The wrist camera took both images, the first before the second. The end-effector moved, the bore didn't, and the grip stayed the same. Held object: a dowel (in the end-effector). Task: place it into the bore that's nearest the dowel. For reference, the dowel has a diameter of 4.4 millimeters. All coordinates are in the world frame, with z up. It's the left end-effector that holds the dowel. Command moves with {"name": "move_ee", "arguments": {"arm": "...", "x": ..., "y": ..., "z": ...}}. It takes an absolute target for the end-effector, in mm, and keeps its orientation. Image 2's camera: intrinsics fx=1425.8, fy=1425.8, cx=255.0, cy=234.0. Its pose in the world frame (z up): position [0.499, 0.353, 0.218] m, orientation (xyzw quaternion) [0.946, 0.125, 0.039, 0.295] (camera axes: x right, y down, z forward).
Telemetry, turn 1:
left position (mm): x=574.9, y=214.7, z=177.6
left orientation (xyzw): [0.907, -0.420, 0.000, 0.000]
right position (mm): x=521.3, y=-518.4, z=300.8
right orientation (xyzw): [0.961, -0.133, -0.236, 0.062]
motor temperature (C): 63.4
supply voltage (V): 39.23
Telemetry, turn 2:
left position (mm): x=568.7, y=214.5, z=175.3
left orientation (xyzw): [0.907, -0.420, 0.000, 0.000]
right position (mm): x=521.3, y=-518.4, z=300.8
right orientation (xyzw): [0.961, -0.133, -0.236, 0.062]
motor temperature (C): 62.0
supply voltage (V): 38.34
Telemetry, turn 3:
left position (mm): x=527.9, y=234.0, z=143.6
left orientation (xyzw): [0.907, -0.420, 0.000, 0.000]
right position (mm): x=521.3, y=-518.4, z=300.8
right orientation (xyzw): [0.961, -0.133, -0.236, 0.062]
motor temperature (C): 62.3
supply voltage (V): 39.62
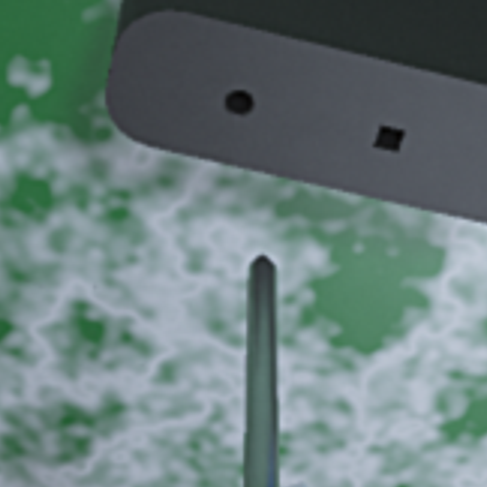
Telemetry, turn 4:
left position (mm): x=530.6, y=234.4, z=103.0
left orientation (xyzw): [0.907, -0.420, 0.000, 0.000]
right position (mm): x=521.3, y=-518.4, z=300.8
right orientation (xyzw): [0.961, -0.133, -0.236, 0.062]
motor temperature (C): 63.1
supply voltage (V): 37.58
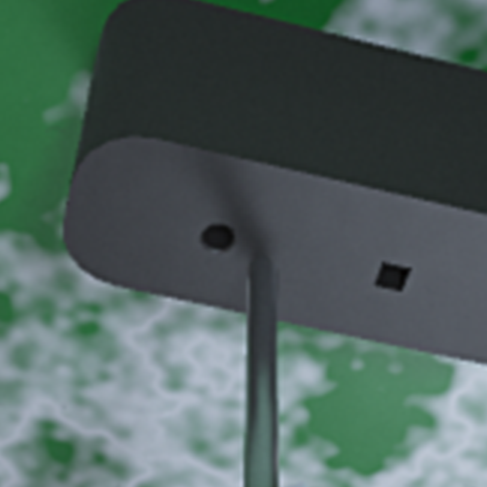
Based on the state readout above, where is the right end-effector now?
x=521.3, y=-518.4, z=300.8

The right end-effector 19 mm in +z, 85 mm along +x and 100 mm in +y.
{"name": "move_ee", "arguments": {"arm": "right", "x": 606.3, "y": -418.4, "z": 319.8}}

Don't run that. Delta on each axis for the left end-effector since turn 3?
x=2.7, y=0.4, z=-40.6
